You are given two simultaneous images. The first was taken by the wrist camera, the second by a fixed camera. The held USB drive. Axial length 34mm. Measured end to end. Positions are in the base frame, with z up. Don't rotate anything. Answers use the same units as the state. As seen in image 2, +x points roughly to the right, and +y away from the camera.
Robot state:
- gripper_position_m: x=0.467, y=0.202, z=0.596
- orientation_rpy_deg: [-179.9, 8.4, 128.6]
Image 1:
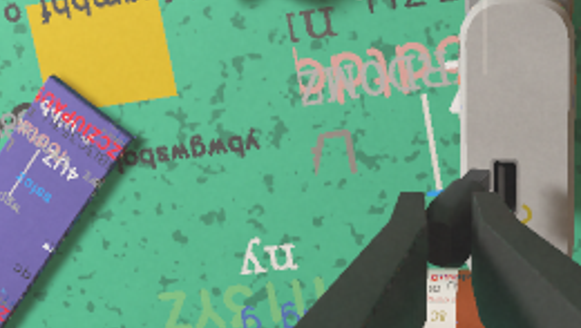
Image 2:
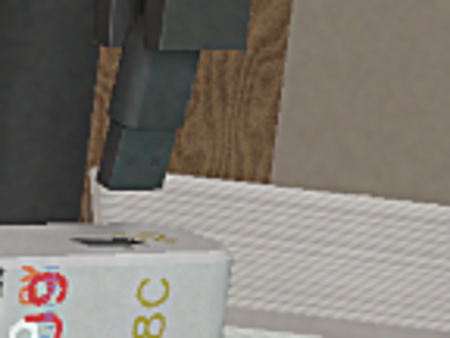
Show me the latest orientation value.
[-179.9, 8.4, 128.6]
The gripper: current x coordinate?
0.467 m
